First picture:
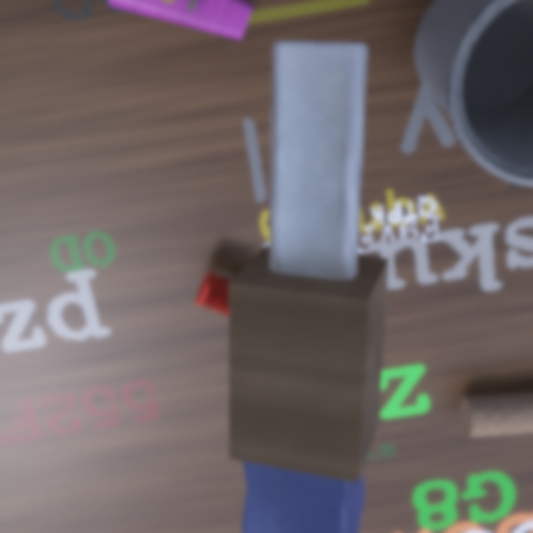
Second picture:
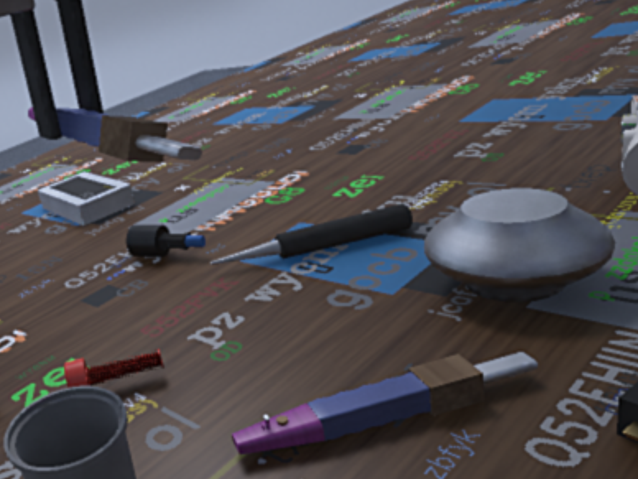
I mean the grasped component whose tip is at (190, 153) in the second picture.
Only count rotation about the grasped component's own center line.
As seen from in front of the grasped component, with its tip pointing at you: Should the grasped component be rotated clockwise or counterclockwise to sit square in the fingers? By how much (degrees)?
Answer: 19 degrees counterclockwise

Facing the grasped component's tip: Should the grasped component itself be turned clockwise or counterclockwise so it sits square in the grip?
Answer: counterclockwise
